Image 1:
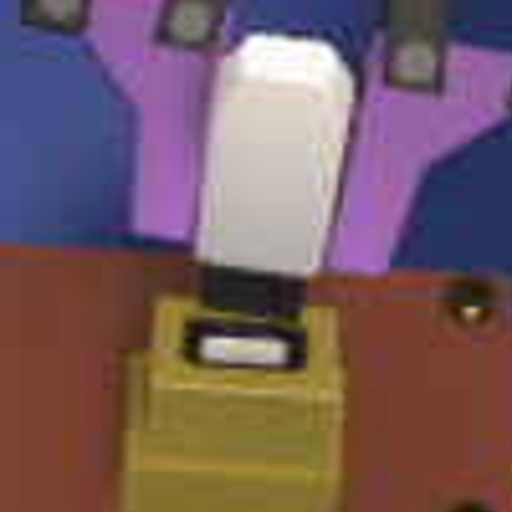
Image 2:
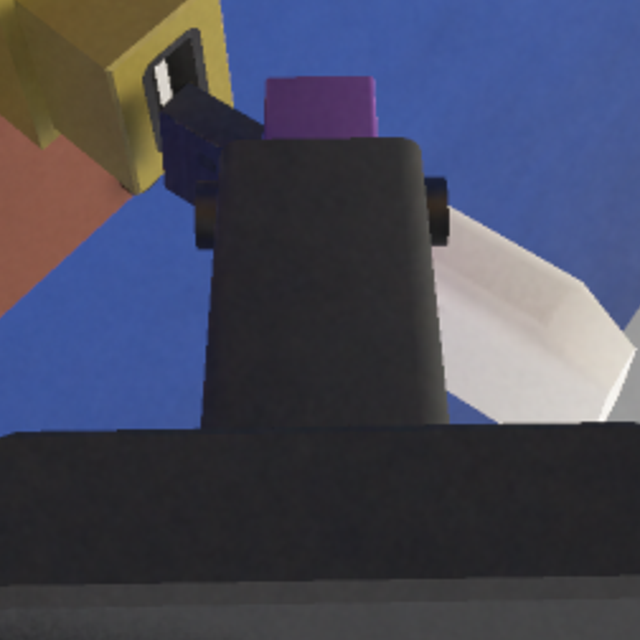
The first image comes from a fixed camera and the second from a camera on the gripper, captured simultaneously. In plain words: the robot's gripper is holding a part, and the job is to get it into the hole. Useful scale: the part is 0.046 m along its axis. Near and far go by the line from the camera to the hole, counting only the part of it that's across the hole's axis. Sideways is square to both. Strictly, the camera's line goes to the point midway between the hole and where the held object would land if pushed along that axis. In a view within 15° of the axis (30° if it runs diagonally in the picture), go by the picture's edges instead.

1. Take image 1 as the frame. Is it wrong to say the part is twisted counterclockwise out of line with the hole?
Yes

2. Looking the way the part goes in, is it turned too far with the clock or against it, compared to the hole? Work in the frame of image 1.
With it

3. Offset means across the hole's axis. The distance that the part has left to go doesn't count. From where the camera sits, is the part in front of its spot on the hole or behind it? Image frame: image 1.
behind

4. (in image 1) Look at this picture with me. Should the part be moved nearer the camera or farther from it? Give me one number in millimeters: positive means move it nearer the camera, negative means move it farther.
+3.8 mm

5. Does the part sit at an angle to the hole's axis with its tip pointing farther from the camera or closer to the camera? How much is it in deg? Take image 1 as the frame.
7 degrees farther

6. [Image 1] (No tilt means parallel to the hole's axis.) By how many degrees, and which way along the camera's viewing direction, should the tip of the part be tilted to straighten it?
7° toward the camera
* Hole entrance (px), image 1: [244, 345]
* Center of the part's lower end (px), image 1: [250, 301]
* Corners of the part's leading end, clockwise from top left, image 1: [203, 279], [304, 293], [299, 324], [197, 309]
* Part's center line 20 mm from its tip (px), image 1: [266, 200]
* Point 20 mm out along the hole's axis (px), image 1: [261, 229]
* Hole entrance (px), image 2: [177, 91]
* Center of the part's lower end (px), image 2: [174, 135]
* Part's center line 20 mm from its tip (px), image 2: [351, 241]
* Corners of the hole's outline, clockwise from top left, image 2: [150, 70], [190, 35], [203, 111], [165, 145]
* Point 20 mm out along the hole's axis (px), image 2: [333, 209]
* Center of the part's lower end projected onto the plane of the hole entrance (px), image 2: [149, 115]
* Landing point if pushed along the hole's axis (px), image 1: [248, 321]
